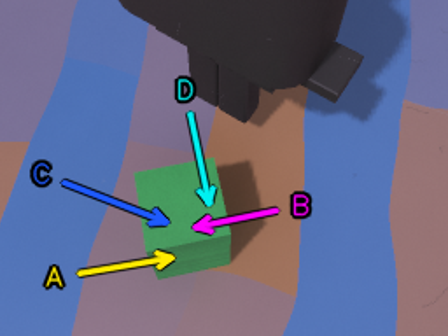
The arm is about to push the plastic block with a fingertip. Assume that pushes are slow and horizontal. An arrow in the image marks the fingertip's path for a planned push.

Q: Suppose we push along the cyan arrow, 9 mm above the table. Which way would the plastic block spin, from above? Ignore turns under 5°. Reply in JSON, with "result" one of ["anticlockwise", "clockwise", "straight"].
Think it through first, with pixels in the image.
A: The push goes from (190, 113) to (209, 203).
In the image, it goes mostly down.
The center of mass is at (184, 221). Projected to the push's height, it's at (186, 230).
The push's line passes right of the center of mass.
Pushing down, right of the center of mass, turns it clockwise.
Answer: {"result": "clockwise"}
